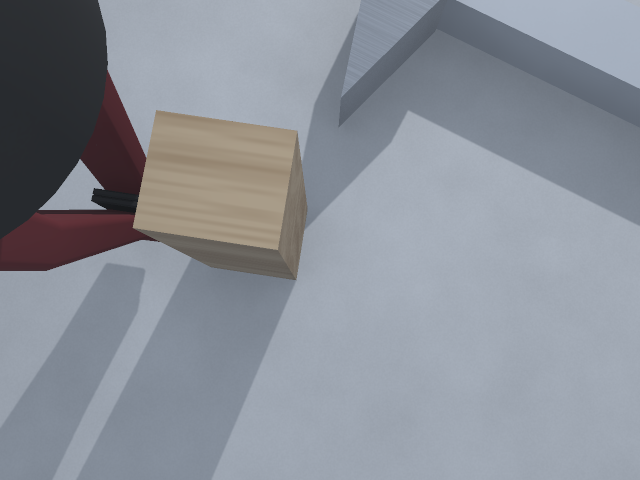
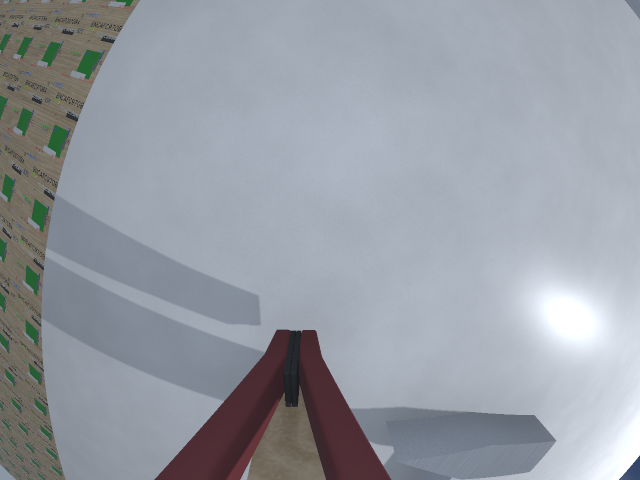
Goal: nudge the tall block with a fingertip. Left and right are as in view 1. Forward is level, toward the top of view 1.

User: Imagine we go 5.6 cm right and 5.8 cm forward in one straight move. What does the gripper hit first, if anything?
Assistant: The tall block
